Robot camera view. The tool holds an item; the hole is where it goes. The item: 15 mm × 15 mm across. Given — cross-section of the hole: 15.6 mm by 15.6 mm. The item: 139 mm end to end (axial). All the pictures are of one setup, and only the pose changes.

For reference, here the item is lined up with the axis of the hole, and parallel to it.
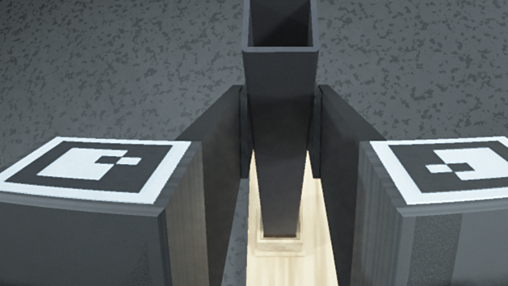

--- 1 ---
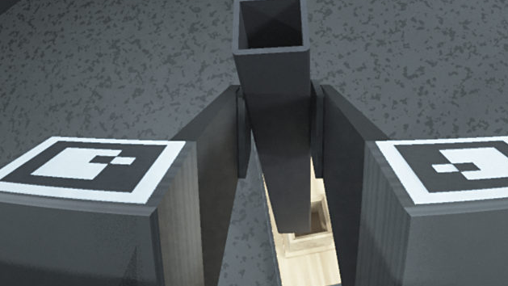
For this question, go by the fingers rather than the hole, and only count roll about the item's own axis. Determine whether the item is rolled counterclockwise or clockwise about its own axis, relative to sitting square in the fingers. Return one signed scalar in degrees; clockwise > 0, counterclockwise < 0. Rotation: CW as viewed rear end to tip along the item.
-1
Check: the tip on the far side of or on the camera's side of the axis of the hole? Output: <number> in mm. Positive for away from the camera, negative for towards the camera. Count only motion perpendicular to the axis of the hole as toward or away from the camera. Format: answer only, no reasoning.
-2
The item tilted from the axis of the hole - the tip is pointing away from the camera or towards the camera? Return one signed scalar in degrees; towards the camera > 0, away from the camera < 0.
-1
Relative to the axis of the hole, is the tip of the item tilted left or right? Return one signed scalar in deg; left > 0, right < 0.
-3
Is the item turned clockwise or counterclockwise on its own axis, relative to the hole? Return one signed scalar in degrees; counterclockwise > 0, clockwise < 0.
-9
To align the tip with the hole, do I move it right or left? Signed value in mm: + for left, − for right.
-7
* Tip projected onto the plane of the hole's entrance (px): (293, 219)

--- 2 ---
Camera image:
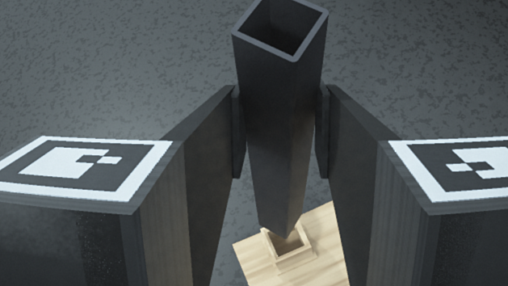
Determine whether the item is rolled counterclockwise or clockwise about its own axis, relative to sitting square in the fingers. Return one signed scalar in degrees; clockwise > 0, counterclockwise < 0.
30
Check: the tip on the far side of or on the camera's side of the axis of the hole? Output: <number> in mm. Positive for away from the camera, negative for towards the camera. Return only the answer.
-2
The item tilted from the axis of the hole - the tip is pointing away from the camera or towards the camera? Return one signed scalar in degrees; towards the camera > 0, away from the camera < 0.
-3
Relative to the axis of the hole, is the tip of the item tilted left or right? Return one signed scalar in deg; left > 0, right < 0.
5
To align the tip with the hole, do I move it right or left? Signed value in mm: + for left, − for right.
1
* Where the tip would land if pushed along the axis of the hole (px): (287, 240)

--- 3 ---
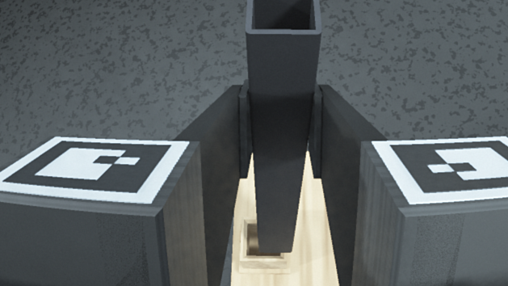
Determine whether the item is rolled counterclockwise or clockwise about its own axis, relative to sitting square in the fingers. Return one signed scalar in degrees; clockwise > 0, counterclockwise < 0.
0
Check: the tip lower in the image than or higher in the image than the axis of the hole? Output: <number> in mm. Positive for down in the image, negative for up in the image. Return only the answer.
0
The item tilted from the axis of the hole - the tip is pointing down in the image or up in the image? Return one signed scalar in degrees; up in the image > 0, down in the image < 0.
-5
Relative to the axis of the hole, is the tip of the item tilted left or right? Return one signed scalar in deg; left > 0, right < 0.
1
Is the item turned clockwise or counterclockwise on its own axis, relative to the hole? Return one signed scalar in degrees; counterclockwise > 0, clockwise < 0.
0
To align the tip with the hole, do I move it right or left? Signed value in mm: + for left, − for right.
5
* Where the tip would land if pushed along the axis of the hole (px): (275, 238)

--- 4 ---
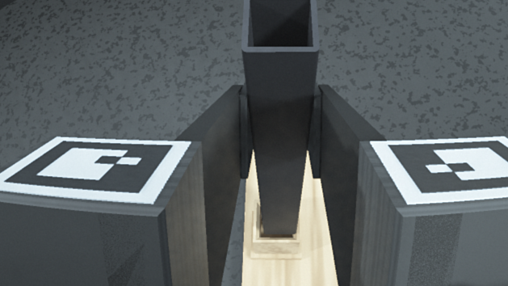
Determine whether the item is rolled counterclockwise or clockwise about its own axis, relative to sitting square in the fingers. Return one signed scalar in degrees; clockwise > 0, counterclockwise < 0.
0
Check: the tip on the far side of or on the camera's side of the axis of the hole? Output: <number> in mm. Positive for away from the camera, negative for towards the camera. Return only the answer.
1
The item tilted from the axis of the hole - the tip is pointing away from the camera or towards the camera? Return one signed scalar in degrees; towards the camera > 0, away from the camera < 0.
-3
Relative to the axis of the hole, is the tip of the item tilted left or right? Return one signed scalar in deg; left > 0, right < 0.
0
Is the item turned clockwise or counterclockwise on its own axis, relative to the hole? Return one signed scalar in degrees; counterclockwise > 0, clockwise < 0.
0
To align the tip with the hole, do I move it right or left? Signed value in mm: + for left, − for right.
2
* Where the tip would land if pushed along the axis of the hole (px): (280, 219)

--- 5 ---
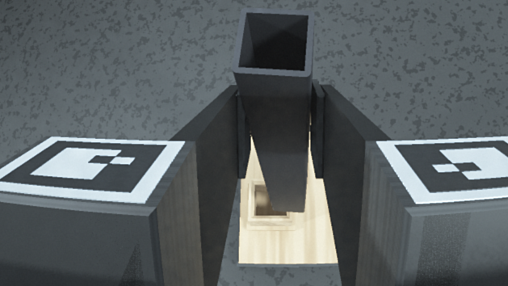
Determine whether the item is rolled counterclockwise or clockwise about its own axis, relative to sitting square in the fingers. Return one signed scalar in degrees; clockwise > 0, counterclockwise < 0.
5
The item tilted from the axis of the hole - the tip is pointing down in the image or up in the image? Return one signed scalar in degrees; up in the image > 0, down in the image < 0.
-2
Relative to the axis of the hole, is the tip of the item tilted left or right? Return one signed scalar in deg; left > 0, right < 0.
-2
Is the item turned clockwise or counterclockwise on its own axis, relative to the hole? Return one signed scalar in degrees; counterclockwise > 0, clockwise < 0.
-5
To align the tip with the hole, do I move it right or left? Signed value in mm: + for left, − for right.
9
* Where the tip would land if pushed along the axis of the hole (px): (289, 199)

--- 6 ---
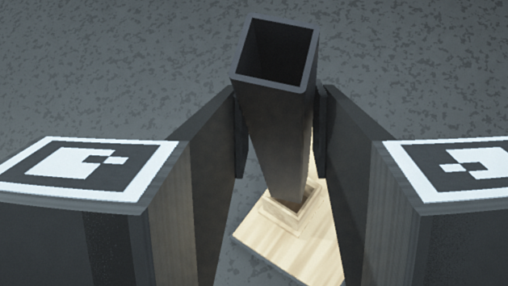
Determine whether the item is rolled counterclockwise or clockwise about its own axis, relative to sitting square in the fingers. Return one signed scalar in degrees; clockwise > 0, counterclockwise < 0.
14
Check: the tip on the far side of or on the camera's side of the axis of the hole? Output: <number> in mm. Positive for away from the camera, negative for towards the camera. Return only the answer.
1
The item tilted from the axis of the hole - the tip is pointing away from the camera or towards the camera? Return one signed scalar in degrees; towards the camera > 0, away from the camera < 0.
-10
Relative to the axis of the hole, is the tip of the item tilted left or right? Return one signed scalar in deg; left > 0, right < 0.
-2
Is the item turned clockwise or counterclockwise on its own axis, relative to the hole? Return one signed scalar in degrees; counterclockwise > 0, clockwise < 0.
20
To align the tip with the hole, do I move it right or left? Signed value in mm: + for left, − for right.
-2
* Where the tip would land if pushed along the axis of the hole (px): (288, 189)

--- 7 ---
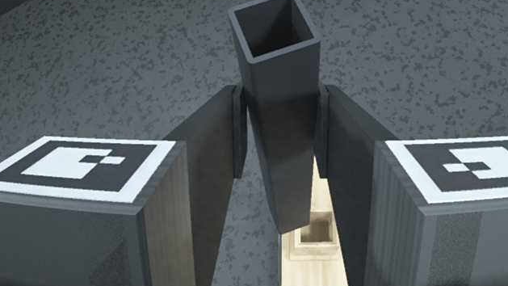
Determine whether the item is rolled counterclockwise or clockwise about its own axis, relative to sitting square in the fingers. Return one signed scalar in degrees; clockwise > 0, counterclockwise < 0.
-20
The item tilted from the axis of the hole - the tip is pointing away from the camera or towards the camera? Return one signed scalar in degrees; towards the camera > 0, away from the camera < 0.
-1
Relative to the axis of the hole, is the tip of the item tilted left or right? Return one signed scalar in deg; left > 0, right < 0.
-2
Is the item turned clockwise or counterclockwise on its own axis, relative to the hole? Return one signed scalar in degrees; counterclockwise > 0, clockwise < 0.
20
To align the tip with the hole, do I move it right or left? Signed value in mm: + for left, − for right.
-14
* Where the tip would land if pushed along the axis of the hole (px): (288, 222)
